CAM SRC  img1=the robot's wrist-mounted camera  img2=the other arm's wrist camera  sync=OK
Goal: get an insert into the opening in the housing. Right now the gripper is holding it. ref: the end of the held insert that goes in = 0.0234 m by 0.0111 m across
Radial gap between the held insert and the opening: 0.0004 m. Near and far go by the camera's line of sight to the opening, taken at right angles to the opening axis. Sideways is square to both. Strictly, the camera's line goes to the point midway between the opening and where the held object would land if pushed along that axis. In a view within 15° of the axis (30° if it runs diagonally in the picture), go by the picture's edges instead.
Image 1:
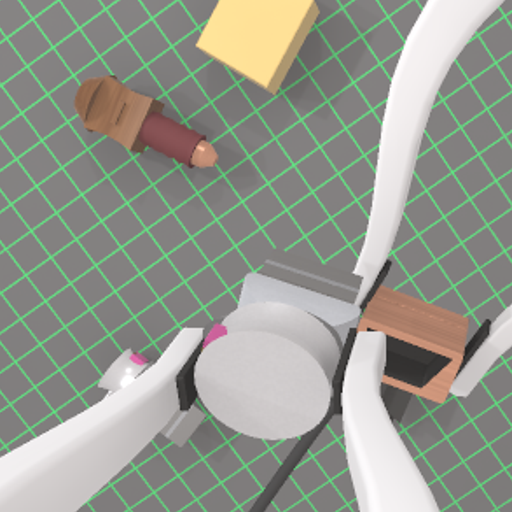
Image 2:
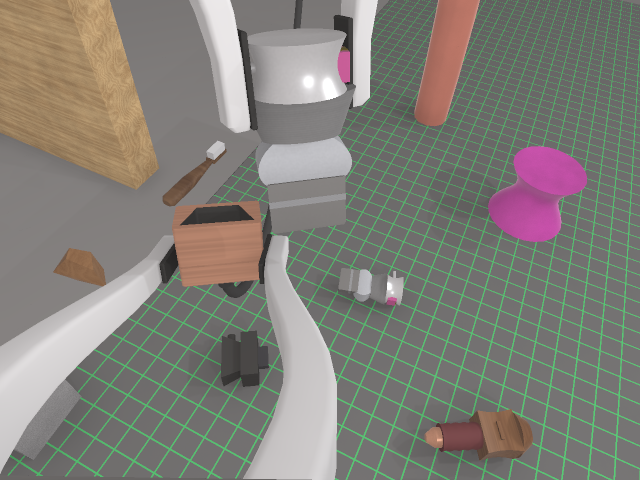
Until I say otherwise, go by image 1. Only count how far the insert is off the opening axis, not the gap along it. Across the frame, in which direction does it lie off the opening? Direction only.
left
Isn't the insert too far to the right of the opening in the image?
No
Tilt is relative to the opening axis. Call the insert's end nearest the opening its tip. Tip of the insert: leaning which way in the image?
Left
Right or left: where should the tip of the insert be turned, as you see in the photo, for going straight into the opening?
right
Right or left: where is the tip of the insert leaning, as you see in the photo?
left
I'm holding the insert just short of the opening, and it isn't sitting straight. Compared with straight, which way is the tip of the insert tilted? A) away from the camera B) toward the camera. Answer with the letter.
A
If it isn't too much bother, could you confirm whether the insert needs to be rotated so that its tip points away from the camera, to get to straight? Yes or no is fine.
No
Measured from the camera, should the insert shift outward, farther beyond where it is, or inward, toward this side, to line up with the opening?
Outward
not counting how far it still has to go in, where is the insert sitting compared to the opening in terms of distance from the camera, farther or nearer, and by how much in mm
nearer, 12.6 mm
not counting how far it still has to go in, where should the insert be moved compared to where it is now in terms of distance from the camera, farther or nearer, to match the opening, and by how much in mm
farther, 12.6 mm
